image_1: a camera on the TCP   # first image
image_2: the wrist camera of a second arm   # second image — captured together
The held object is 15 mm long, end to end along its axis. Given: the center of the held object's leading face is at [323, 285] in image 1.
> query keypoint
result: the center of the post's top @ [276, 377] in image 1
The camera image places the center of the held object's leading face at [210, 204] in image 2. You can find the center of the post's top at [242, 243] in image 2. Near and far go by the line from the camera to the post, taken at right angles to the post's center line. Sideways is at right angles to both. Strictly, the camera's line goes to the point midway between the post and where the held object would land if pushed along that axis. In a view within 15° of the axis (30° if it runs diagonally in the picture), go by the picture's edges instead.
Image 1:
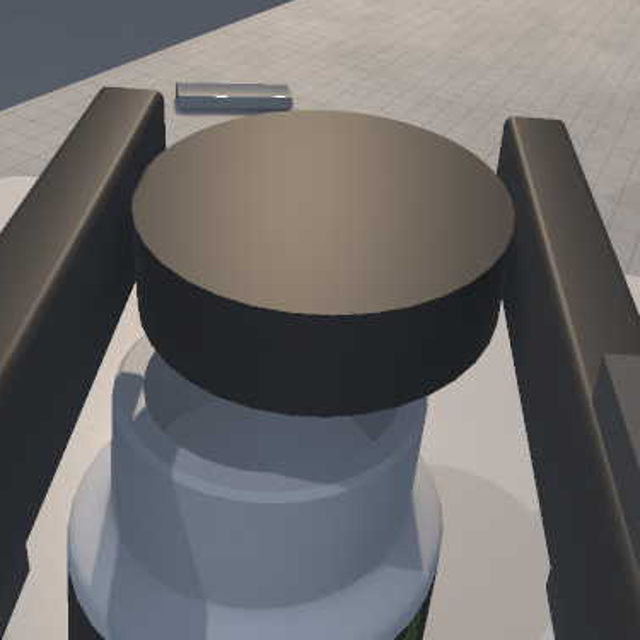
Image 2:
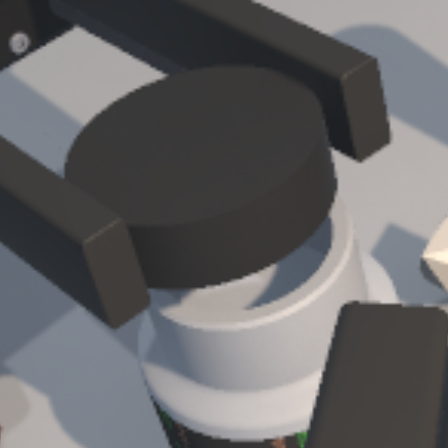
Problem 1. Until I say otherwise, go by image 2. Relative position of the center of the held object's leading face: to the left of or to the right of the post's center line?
left

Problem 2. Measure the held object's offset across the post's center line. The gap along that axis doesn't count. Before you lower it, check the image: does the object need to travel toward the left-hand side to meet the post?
No
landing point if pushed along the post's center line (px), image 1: [312, 374]

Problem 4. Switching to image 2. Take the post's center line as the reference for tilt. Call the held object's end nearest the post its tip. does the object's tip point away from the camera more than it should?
no

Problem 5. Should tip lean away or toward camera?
away
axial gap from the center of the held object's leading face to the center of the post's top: 15 mm

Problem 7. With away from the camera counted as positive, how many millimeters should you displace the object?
3 mm
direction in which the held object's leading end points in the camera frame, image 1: [-0.10, 0.89, 0.45]
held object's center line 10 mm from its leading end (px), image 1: [326, 224]
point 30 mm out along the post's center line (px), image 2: [209, 125]
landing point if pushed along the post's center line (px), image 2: [226, 261]
